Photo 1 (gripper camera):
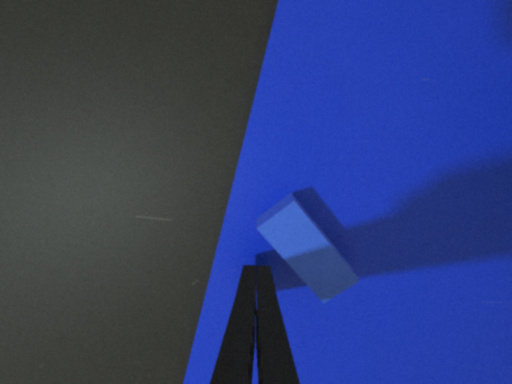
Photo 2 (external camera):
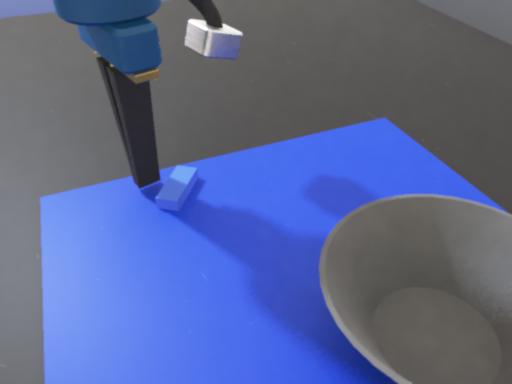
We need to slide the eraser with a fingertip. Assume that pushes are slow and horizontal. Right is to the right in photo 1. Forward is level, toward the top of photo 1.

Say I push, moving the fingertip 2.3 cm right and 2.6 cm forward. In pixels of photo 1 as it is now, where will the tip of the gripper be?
[304, 237]

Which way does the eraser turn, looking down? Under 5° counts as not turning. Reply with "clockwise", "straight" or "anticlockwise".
clockwise
